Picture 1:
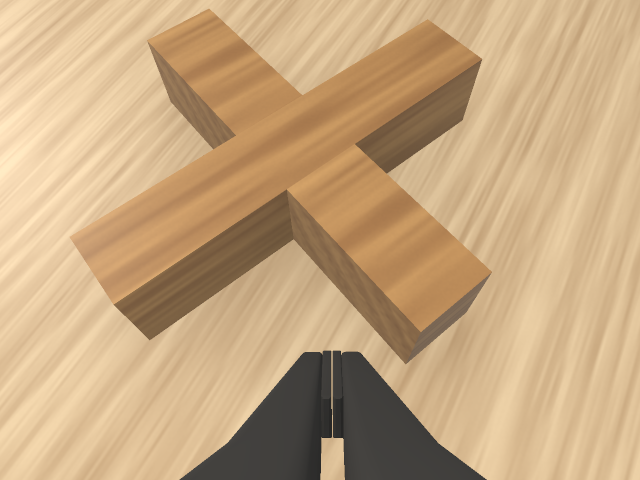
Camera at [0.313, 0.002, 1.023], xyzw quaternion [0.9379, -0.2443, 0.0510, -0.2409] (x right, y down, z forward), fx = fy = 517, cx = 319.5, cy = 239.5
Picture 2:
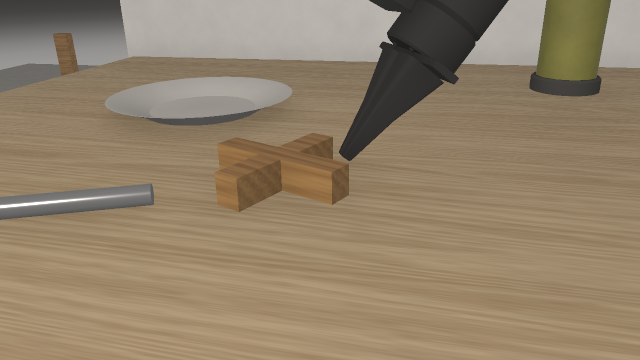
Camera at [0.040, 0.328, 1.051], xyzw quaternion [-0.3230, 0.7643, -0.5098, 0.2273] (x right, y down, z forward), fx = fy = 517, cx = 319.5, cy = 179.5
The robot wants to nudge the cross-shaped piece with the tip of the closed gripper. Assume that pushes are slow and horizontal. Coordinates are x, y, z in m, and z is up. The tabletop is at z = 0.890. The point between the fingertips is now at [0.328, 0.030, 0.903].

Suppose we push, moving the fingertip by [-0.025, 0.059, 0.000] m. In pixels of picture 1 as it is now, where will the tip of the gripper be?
[145, 223]

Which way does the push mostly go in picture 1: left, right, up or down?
left

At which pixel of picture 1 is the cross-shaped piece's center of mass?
[297, 169]

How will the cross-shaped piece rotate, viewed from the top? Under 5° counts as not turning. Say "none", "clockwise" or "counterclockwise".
clockwise

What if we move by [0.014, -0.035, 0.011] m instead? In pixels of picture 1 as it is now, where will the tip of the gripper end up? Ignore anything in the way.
[486, 476]
